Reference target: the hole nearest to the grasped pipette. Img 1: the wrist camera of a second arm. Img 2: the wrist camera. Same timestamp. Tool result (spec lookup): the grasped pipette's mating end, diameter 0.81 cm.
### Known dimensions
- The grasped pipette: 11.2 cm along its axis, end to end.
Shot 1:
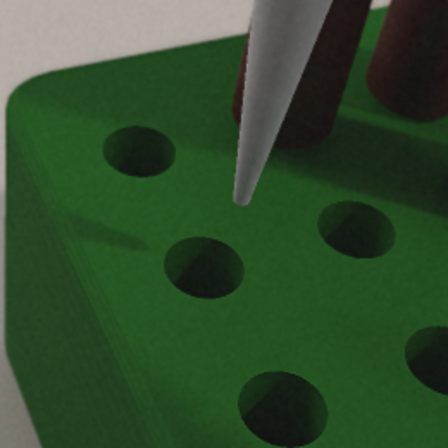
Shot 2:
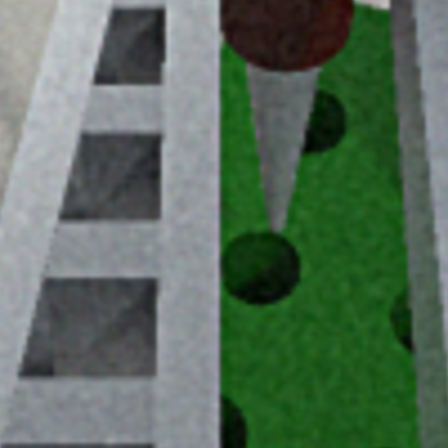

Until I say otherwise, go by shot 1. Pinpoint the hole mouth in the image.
[204, 267]

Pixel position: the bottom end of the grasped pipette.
[241, 199]

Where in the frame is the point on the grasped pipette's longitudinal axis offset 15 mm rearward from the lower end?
[271, 81]

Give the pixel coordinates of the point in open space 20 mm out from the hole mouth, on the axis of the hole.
[235, 127]

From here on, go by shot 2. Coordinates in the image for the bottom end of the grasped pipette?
[276, 224]

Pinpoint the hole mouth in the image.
[260, 267]

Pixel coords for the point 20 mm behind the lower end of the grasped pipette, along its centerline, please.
[281, 108]

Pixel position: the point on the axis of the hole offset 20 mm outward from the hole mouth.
[262, 158]

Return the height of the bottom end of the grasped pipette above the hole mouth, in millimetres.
10.8

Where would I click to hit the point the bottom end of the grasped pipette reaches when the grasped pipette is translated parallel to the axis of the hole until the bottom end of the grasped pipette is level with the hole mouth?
[274, 281]

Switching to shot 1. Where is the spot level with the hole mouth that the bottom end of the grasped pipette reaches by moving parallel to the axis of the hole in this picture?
[223, 270]

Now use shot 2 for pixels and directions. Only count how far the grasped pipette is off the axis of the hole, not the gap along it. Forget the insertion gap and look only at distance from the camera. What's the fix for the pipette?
Move it away from the camera.

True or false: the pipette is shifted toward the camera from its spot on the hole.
True

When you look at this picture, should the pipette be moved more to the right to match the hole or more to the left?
left

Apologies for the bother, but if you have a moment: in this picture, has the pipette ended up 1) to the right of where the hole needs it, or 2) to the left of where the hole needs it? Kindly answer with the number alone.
1

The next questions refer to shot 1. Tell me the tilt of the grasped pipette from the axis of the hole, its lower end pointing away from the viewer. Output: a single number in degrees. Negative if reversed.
0
